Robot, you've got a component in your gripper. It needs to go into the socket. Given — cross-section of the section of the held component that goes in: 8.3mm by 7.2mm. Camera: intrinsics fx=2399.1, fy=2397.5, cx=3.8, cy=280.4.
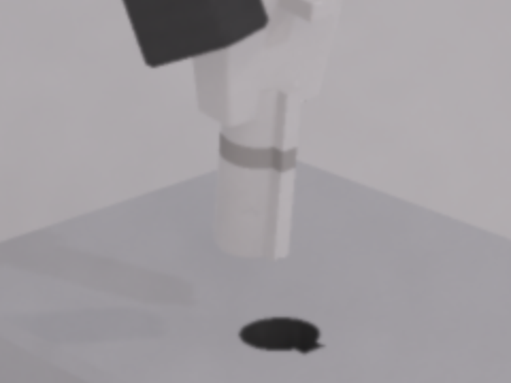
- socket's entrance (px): (279, 333)
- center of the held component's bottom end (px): (249, 240)
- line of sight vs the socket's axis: 65 degrees
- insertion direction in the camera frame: [0.06, 0.92, 0.40]
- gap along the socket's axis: 8 mm
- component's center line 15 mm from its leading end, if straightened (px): (245, 100)
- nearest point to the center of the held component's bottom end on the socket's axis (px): (278, 256)
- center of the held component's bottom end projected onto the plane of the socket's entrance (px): (250, 316)

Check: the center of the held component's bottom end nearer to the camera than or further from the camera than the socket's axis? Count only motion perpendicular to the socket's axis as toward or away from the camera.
further

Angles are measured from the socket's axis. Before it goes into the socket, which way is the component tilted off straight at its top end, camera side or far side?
Camera side

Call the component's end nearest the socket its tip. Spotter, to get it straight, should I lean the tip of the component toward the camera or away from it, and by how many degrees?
Toward the camera, 7°

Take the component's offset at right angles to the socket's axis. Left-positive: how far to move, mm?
-3 mm
